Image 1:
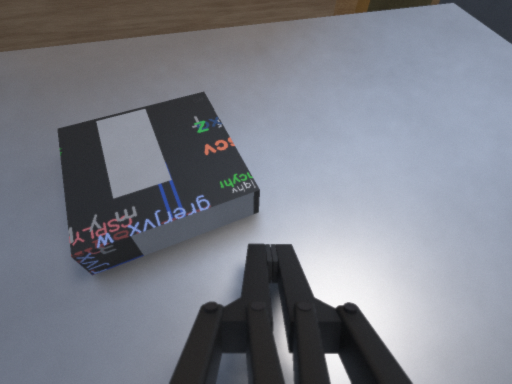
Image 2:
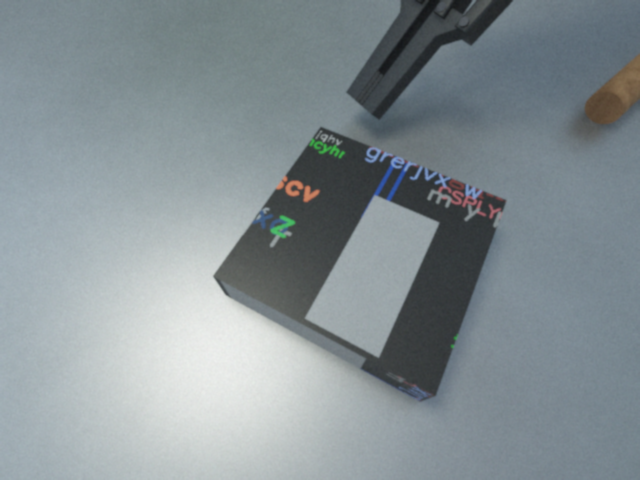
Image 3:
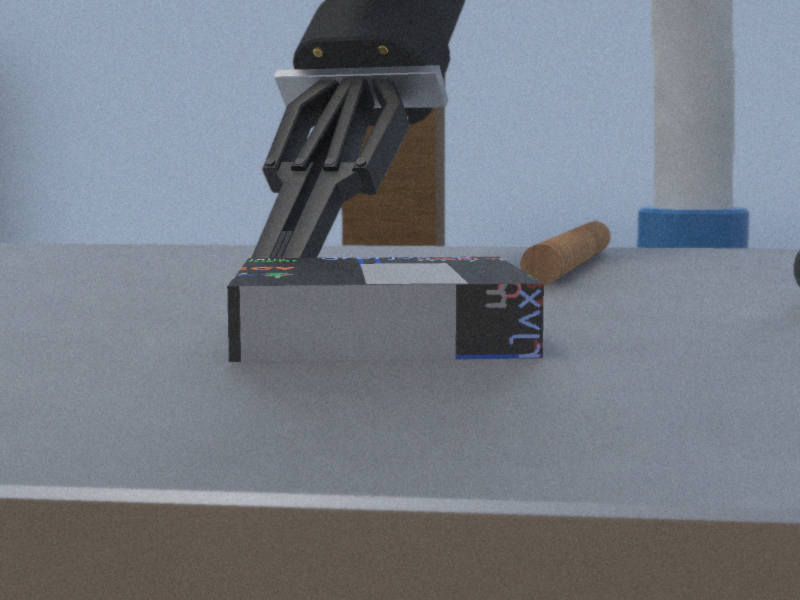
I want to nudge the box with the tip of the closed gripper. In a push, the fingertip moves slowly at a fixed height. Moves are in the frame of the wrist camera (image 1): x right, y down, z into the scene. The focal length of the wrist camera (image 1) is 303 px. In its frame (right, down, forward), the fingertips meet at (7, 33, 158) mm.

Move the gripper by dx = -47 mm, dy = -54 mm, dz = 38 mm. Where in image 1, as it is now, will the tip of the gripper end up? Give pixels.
(193, 158)

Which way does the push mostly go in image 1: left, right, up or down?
up

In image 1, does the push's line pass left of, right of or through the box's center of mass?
Right of it

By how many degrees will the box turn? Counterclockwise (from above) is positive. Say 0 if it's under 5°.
20
